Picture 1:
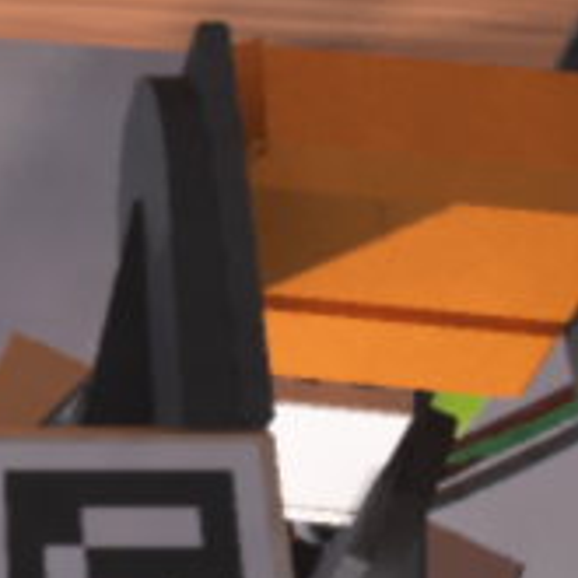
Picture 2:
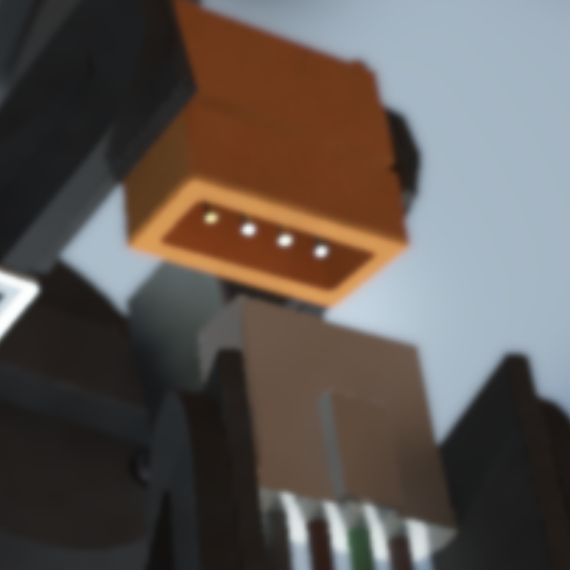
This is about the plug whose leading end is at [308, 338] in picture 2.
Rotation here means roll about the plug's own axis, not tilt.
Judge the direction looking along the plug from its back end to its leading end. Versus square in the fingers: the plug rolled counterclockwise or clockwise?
Clockwise

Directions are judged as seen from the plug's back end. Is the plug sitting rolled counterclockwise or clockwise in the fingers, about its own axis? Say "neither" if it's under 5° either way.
Clockwise

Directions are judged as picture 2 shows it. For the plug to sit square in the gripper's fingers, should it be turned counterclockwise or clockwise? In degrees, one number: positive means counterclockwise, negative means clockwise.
22

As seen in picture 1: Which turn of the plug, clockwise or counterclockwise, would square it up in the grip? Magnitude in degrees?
Clockwise, 22°
